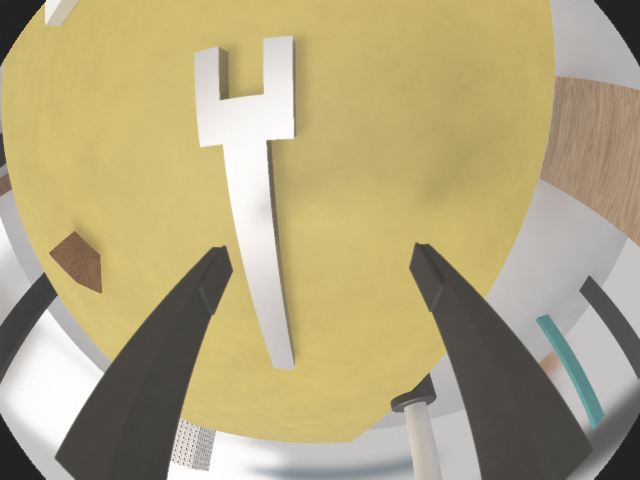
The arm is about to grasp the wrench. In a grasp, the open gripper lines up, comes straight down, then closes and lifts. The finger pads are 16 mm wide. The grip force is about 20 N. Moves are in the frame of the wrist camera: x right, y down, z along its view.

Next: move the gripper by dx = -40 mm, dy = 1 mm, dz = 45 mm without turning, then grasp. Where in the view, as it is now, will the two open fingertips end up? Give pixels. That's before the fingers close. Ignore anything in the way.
(204, 253) and (327, 252)

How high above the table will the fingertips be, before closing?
6 mm

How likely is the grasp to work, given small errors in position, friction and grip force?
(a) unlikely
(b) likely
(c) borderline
b

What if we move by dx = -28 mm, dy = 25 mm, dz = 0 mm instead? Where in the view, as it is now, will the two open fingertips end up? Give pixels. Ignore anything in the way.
(186, 303) and (354, 308)

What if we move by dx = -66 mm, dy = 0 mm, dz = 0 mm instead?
(137, 255) and (275, 256)

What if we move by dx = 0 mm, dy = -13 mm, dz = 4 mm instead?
(233, 232) and (408, 230)

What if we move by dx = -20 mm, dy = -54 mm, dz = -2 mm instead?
(199, 156) and (370, 146)

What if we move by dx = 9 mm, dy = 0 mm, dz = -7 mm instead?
(242, 260) and (433, 256)

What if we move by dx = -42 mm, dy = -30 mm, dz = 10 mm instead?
(175, 205) and (325, 197)

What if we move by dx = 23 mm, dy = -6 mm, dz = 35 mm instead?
(286, 244) and (423, 242)

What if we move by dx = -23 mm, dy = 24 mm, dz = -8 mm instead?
(186, 304) and (368, 309)
